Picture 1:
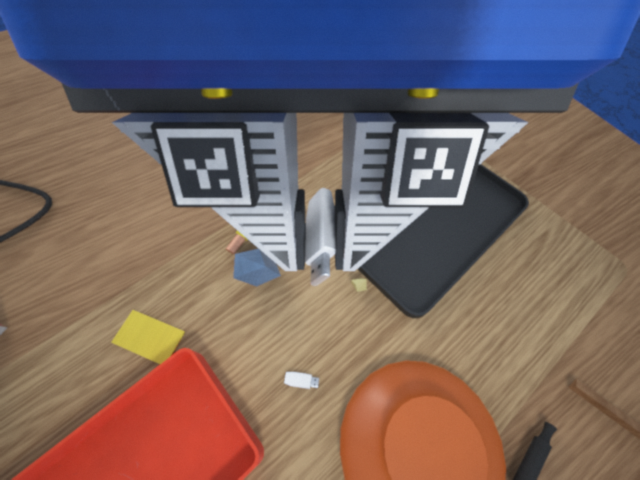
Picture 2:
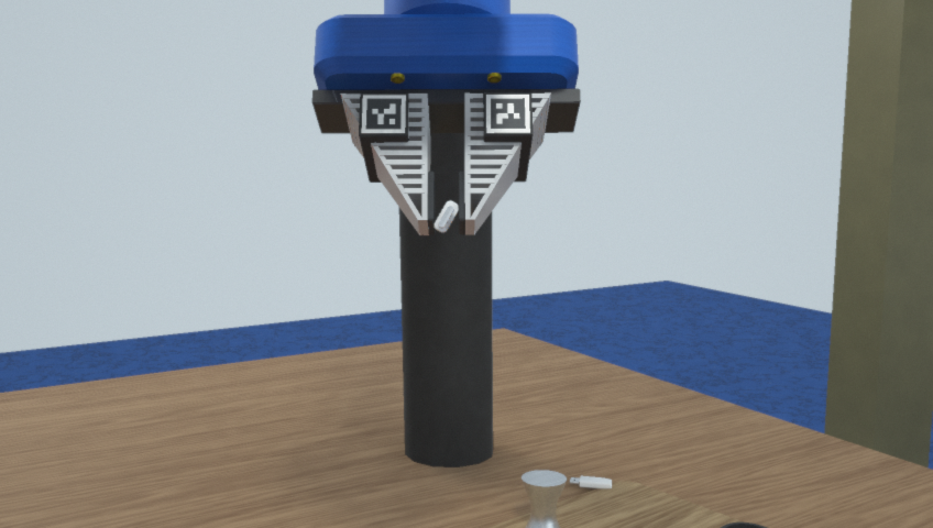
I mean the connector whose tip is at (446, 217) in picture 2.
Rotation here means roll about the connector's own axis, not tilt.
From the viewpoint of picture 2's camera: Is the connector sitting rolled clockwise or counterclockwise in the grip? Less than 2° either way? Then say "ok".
clockwise
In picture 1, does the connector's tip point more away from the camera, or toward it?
toward
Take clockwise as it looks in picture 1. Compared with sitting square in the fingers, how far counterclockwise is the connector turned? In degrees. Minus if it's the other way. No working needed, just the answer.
-30
